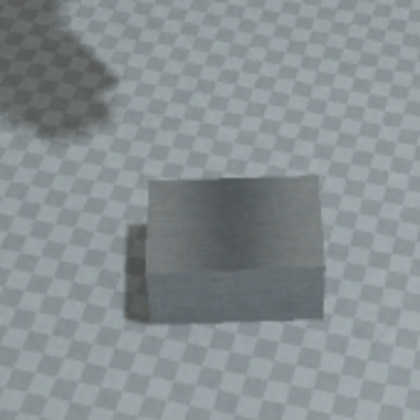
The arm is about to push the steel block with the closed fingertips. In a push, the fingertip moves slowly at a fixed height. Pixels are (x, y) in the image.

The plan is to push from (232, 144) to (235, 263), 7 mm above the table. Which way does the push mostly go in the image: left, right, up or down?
down

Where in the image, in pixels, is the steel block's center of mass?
(235, 249)

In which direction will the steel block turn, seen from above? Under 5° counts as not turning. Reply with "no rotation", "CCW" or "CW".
no rotation
